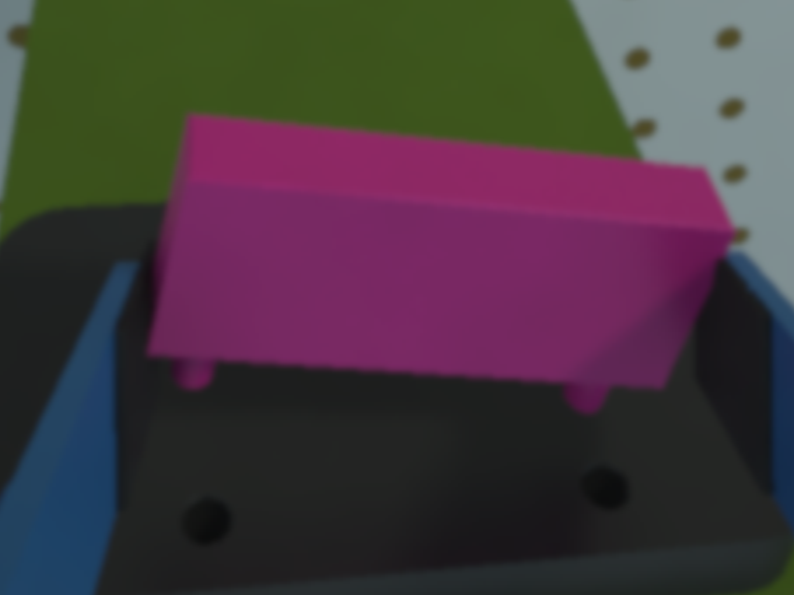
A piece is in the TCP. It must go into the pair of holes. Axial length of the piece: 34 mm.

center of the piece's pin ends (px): (391, 386)
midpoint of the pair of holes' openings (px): (410, 502)
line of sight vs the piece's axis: 41.2 degrees
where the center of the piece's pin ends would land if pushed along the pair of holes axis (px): (384, 453)
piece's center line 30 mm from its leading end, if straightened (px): (413, 194)
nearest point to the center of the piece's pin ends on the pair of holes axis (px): (419, 434)
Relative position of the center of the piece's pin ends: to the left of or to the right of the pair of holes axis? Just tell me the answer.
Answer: left
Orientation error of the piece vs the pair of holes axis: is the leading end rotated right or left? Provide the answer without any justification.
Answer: left
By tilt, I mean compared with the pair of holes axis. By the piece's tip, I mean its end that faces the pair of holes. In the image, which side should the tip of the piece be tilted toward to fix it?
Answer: Right
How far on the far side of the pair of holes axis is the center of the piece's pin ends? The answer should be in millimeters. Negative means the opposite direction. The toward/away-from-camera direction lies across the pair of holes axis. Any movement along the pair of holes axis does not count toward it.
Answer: +5.5
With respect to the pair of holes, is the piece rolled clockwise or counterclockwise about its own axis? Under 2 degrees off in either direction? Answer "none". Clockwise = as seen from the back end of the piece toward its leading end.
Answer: none
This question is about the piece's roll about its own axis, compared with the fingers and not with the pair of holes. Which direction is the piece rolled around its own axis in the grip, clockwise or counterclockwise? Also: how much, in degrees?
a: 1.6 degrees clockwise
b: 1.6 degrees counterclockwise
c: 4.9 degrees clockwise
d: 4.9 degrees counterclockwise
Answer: d
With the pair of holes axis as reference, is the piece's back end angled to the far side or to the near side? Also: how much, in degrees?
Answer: far side, 2.3 degrees
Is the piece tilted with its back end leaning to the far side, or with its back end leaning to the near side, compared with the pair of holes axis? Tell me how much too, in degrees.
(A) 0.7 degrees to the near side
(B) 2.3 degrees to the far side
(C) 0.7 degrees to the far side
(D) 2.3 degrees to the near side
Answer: B
